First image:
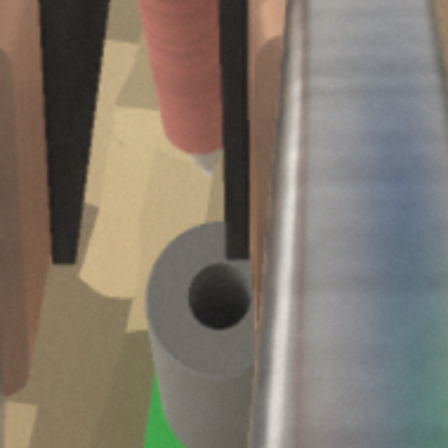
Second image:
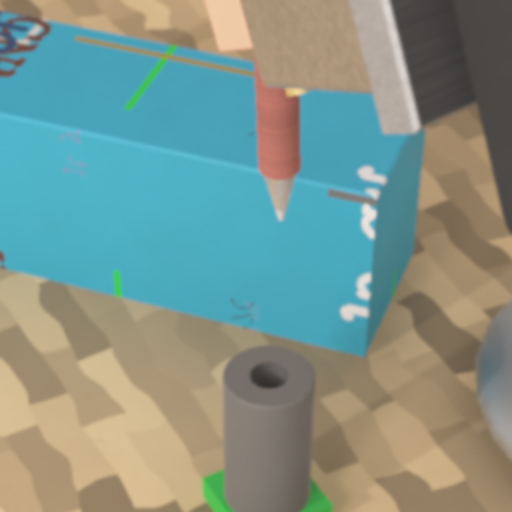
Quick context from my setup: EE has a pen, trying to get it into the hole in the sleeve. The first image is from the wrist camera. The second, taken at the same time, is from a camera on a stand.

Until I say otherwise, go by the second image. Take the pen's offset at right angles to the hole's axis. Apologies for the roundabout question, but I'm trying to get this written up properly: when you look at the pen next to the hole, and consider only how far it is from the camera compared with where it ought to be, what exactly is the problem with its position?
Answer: It's too close to the camera

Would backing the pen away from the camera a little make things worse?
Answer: No

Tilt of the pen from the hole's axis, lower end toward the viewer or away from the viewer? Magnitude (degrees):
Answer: 1° away

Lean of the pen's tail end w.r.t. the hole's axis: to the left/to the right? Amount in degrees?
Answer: 2° left

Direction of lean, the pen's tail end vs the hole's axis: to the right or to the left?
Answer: Left

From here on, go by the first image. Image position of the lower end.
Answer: (209, 172)

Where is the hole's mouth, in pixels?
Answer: (219, 296)

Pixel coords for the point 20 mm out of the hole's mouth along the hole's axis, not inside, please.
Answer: (215, 230)

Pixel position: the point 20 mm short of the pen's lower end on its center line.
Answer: (193, 73)

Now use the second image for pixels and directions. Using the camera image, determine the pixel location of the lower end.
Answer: (281, 219)

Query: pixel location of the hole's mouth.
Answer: (269, 375)

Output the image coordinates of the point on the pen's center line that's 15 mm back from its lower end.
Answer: (279, 151)

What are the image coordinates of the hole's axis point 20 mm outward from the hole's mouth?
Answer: (270, 300)

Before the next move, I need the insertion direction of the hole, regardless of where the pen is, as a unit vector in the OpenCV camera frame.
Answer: [0.00, 0.68, 0.74]

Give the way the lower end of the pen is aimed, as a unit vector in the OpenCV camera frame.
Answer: [0.04, 0.67, 0.74]

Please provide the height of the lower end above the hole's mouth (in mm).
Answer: 41.1

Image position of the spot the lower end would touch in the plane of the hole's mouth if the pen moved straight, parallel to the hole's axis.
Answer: (277, 382)

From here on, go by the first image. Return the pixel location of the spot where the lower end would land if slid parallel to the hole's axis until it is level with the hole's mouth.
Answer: (219, 319)
